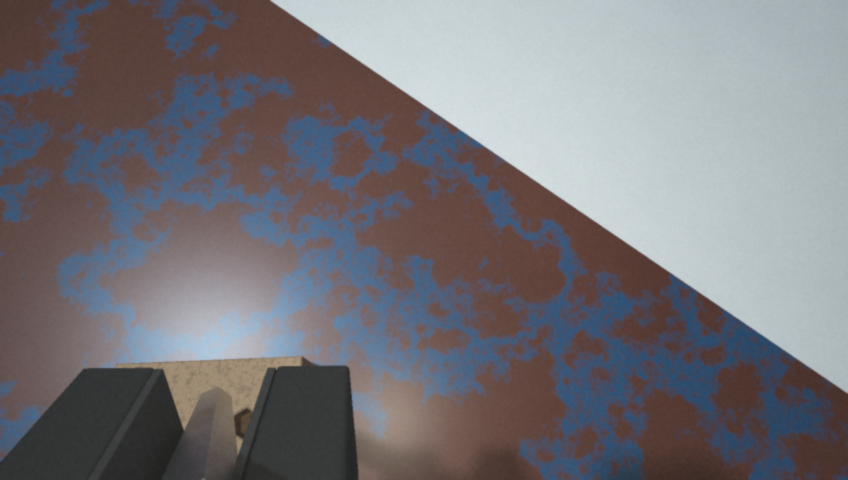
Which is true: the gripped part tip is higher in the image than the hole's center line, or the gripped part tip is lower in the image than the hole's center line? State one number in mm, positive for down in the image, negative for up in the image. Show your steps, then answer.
Leading end at [214, 403], hole at [244, 423]
Gap along the axis ≈ 25.3 mm
Pushed straight in, it lands at [246, 406]
Its miss has a component of 17.7 px up in the image
Scale that way ≈ 3.98 px/mm
Offset = 17.7 / 3.98 = 4.4 mm
Answer: -4.4

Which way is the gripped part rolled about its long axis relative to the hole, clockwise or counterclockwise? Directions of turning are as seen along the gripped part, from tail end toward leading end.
Clockwise

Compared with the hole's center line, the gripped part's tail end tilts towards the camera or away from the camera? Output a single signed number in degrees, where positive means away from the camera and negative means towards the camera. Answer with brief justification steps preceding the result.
Leading end at [214, 403]
50 mm back along its center line: [207, 446]
If it were straight, that would be at [83, 390]
The difference has a component of 123.5 px towards the camera
At about 7.78 px/mm, that's 123.5 / 7.78 = 15.9 mm
Its tail end leans asin(15.9 / 50) = 19° that way, so its leading end points away from the camera
Answer: -19

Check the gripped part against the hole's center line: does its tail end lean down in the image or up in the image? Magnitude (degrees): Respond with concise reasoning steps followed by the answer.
Leading end at [214, 403]
50 mm back along its center line: [207, 446]
If it were straight, that would be at [83, 390]
The difference has a component of 51.9 px down in the image
At about 8.27 px/mm, that's 51.9 / 8.27 = 6.3 mm
Its tail end leans asin(6.3 / 50) = 7° that way, so its leading end points up in the image
Answer: Down, 7°

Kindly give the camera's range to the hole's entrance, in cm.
15.1 cm

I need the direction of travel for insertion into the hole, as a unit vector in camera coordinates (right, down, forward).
[-0.05, 0.34, 0.94]

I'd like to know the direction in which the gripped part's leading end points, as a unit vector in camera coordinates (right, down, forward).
[-0.36, 0.18, 0.91]

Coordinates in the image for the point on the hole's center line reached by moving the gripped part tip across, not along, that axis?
[212, 424]
